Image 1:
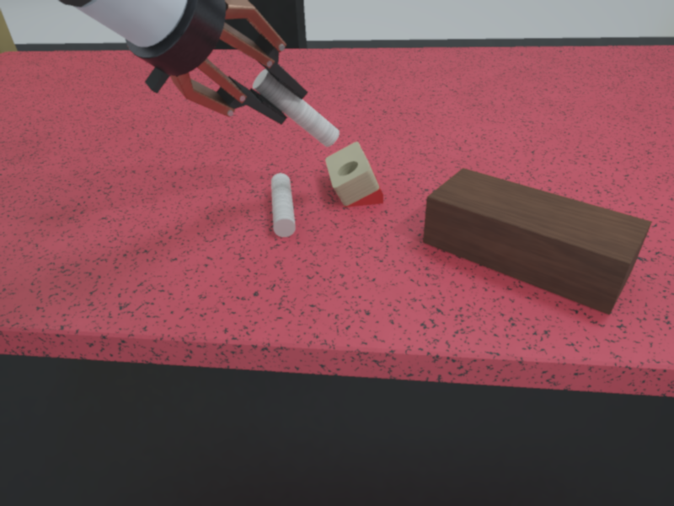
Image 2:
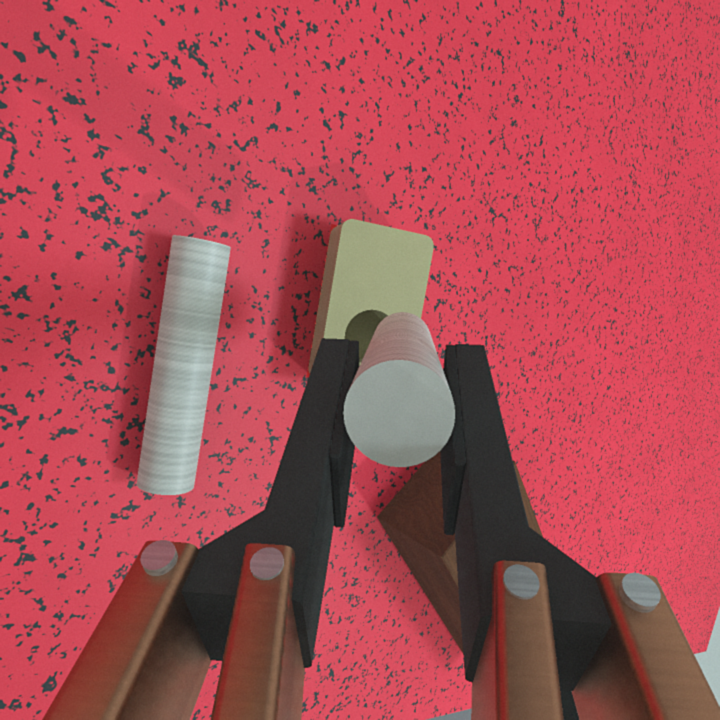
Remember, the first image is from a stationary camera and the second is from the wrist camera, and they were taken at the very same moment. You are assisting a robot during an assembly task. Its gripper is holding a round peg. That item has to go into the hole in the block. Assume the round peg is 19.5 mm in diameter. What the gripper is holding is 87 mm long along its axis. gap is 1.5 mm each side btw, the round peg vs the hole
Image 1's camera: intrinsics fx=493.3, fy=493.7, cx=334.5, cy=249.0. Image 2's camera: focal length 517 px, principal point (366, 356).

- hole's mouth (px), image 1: (347, 168)
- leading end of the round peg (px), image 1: (331, 138)
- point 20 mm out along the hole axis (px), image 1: (338, 152)
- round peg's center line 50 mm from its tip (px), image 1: (292, 105)
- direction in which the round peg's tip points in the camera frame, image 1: [0.69, 0.45, 0.57]
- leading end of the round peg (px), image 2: (402, 340)
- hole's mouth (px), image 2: (371, 337)
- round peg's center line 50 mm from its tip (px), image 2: (400, 370)
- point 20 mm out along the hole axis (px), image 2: (386, 342)
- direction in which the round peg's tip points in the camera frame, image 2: [0.07, -0.18, 0.98]
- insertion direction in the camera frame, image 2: [-0.26, -0.12, 0.96]
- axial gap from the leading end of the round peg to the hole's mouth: 35.0 mm
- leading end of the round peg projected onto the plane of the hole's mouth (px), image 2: (374, 332)
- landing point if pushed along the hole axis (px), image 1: (348, 167)
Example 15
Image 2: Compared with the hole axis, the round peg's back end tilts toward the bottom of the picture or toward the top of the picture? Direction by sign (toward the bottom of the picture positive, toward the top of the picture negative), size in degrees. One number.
+9
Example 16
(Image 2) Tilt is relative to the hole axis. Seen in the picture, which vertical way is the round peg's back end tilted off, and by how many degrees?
Down, 9°
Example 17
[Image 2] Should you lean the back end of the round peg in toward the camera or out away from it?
away
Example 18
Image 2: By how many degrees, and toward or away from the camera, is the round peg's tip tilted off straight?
17 degrees, away from the camera.
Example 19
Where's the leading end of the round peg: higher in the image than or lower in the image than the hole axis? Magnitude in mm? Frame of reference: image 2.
higher, 2.2 mm
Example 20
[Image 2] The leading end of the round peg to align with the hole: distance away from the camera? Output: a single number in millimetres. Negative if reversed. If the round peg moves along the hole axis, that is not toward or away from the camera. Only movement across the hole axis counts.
-0.5
